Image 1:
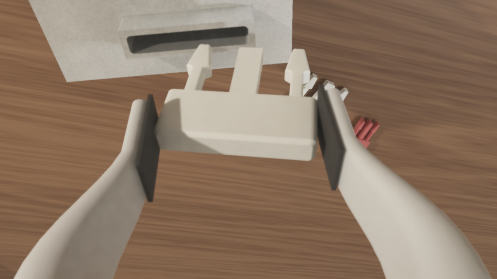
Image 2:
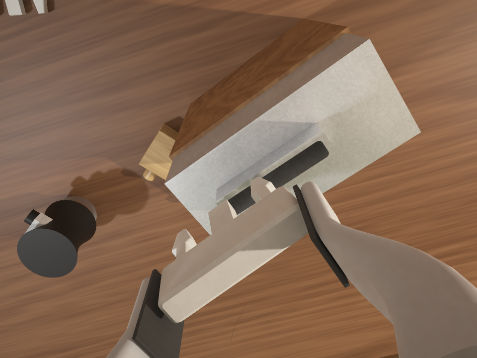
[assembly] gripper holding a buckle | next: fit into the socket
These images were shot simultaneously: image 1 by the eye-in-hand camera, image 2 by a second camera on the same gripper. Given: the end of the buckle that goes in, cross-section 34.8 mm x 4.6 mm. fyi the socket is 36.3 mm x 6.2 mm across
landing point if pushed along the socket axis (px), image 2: (221, 203)
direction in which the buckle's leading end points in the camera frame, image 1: [0.12, -0.75, 0.65]
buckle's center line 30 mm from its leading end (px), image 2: (232, 252)
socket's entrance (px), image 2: (275, 179)
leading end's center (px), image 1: (251, 53)
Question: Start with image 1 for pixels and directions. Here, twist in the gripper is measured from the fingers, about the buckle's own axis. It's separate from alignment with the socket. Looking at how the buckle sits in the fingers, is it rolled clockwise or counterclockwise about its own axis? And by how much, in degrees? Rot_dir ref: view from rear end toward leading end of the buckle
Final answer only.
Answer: 0 deg
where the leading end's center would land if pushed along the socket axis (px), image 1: (250, 44)
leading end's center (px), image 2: (221, 210)
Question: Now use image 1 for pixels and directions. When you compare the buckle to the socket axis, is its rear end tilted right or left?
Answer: left
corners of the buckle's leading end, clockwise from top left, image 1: (198, 44), (305, 49), (303, 62), (200, 56)
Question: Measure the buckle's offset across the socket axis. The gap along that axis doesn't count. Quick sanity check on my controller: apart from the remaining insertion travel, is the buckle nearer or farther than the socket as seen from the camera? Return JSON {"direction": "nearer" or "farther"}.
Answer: {"direction": "farther"}
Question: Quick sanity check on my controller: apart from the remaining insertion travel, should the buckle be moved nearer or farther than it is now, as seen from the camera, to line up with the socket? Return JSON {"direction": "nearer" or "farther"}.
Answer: {"direction": "nearer"}
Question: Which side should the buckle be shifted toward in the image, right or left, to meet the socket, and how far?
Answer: Left, 18.7 mm
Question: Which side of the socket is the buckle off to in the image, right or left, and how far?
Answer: Right, 18.7 mm
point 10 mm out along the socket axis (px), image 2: (279, 193)
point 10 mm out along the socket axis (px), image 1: (186, 58)
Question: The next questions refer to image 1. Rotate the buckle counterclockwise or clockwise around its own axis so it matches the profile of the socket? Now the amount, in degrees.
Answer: counterclockwise, 2 deg
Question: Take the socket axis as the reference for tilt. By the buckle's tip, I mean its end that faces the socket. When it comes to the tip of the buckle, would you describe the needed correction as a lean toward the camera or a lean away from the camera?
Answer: Away
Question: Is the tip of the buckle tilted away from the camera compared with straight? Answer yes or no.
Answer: no
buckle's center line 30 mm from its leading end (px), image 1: (237, 126)
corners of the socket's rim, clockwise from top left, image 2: (223, 203), (320, 139), (330, 154), (234, 216)
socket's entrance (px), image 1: (188, 40)
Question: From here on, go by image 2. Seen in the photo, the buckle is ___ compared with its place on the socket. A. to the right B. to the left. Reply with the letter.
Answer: B
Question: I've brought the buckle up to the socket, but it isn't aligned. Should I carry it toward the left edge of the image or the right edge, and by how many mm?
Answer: The right edge, 17.6 mm
